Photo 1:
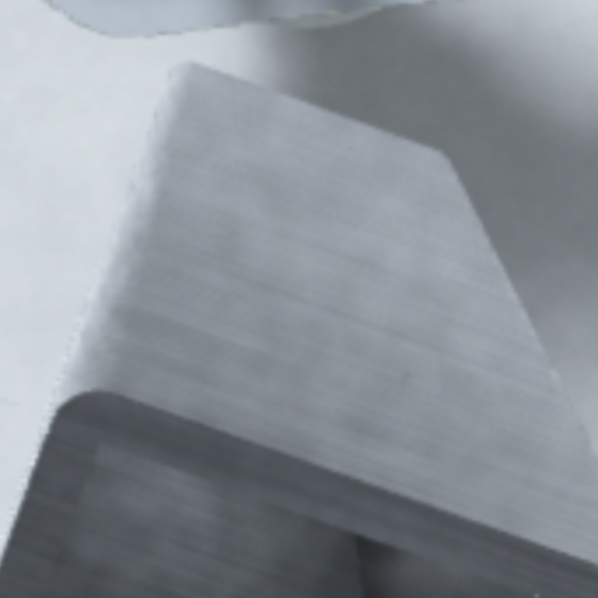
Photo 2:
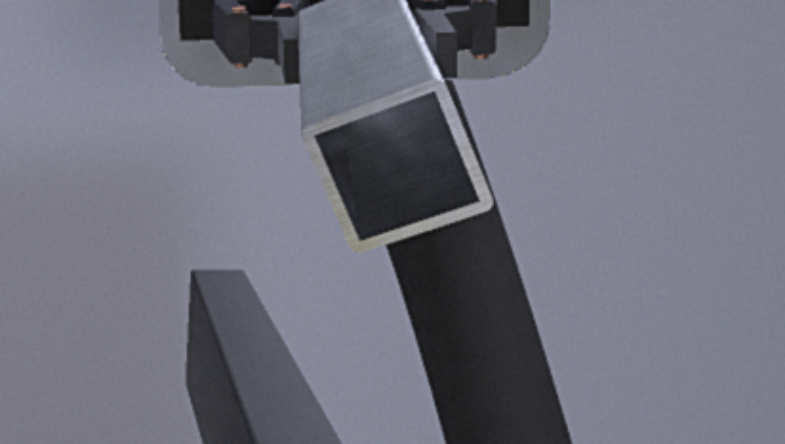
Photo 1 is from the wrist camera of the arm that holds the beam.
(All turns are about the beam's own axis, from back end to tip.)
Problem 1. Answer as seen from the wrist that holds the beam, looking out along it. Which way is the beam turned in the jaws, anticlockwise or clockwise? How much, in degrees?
20° clockwise

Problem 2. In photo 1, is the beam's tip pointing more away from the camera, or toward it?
away

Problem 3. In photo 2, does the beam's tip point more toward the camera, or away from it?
toward
